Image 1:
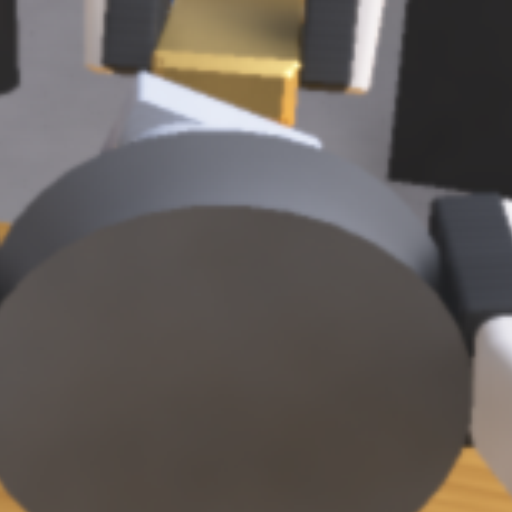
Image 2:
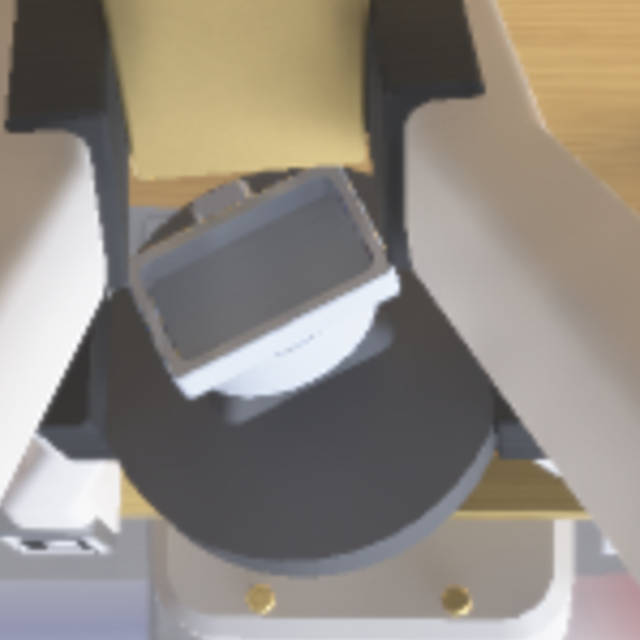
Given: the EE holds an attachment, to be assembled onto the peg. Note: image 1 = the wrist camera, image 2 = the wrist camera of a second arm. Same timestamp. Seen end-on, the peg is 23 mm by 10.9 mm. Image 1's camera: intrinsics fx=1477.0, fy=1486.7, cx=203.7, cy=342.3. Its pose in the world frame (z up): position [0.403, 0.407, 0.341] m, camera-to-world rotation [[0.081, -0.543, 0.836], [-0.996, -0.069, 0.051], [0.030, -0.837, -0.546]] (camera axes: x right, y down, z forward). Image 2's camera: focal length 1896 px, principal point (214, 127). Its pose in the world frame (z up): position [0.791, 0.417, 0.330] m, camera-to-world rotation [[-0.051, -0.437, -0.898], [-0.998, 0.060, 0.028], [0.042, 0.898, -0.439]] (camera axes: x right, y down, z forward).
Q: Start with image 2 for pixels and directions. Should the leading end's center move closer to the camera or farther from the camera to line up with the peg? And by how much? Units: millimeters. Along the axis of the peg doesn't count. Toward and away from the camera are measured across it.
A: 0 mm

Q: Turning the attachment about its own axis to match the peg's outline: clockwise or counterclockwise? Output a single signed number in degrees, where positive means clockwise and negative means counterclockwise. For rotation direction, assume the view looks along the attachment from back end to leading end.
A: -21

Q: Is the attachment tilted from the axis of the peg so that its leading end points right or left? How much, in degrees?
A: left, 7°

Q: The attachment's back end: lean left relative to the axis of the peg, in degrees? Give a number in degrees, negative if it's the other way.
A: -7

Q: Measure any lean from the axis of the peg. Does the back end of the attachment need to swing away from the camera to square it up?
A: No

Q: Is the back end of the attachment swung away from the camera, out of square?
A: Yes

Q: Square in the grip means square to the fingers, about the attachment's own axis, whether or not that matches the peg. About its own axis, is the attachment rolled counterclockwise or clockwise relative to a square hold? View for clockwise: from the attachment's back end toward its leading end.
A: clockwise
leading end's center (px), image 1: (208, 151)
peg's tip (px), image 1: (223, 93)
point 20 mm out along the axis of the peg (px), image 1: (214, 135)
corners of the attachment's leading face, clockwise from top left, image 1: (138, 68), (323, 140), (273, 228), (95, 163)
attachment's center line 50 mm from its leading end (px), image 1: (221, 377)
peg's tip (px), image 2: (246, 135)
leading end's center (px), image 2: (255, 267)
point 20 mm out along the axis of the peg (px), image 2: (254, 230)
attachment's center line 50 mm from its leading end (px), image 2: (305, 371)
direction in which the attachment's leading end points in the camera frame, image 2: [-0.16, -0.36, -0.92]
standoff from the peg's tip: 28 mm
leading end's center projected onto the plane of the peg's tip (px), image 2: (245, 138)
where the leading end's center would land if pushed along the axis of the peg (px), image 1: (222, 90)
